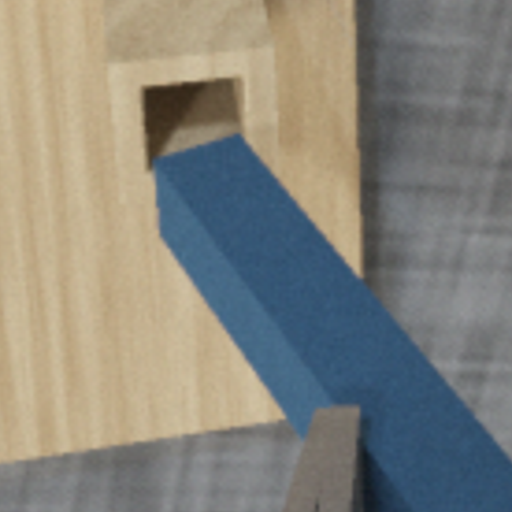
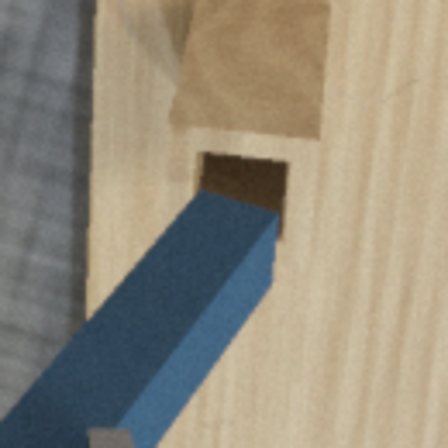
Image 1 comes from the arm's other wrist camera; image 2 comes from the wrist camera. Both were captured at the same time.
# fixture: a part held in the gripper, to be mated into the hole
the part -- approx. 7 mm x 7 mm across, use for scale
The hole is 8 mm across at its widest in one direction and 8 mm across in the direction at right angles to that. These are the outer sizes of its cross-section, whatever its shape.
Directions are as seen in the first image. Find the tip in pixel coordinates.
(199, 184)
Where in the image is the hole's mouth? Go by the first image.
(196, 126)
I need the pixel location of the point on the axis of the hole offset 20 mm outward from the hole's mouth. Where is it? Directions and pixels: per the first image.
(219, 278)
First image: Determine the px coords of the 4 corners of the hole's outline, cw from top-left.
(141, 88), (244, 77), (248, 161), (149, 174)
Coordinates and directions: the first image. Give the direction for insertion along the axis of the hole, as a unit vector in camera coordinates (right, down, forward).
[-0.23, -0.39, 0.89]
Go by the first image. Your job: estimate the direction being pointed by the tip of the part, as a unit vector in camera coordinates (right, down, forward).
[-0.51, -0.36, 0.78]
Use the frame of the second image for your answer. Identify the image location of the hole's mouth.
(238, 196)
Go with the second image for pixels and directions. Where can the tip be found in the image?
(236, 237)
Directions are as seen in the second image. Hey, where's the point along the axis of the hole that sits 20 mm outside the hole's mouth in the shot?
(216, 338)
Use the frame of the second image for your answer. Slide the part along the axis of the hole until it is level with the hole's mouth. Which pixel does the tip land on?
(243, 190)
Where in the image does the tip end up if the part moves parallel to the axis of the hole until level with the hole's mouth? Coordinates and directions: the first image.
(191, 133)
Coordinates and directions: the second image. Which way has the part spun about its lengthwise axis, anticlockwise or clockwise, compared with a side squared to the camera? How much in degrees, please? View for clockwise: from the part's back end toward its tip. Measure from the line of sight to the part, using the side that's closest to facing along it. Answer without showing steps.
27 degrees anticlockwise
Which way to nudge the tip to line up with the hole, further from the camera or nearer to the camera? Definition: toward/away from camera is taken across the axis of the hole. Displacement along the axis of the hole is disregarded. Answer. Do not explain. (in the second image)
further
